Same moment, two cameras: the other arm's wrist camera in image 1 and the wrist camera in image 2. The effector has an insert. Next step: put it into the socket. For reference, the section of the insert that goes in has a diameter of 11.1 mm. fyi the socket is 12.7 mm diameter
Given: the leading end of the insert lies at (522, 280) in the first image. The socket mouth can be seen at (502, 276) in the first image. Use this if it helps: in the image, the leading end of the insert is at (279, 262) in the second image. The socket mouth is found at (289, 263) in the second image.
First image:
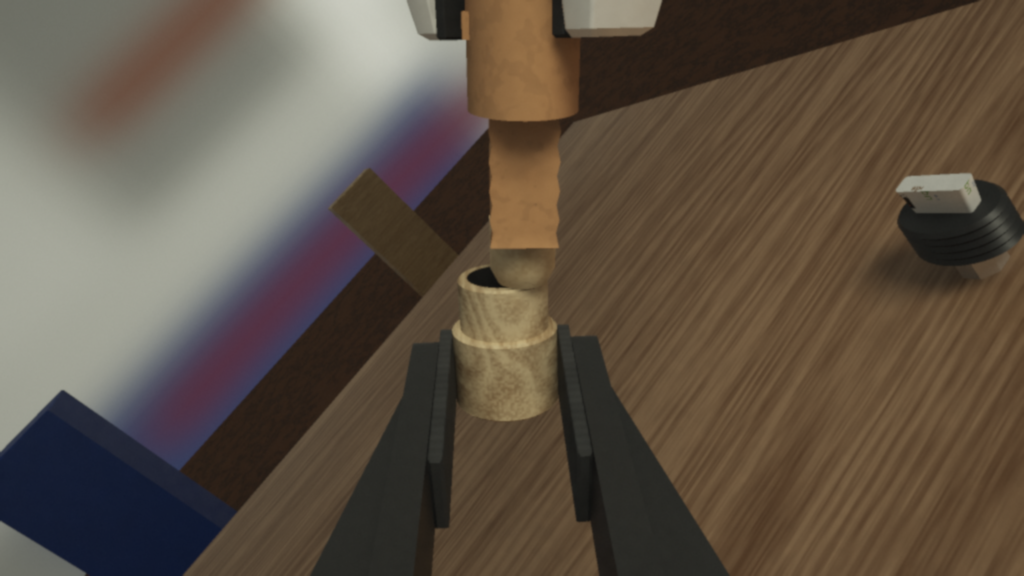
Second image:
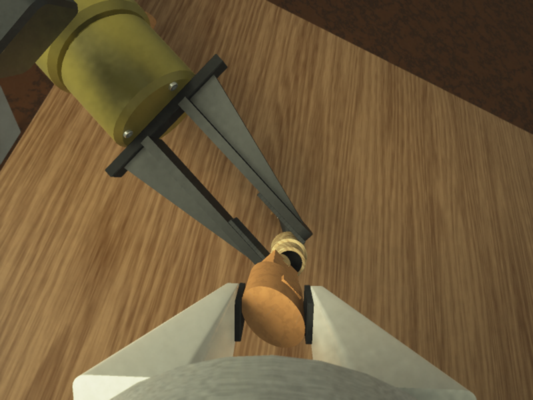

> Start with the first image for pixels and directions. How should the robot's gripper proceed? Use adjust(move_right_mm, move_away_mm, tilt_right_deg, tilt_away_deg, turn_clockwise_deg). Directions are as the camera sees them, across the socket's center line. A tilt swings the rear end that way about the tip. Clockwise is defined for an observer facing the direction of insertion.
adjust(-3.5, 3.5, -2, 2, 0)
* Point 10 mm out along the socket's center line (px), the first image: (500, 221)
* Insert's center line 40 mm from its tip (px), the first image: (522, 34)
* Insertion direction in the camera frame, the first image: [0.04, 0.94, 0.34]
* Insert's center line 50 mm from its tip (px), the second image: (273, 313)
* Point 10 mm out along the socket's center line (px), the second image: (290, 270)
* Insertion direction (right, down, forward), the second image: [0.03, -0.16, 0.99]
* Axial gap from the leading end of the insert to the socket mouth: 0 mm
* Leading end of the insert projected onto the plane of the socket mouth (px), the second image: (279, 262)
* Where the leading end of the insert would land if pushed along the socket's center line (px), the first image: (522, 282)
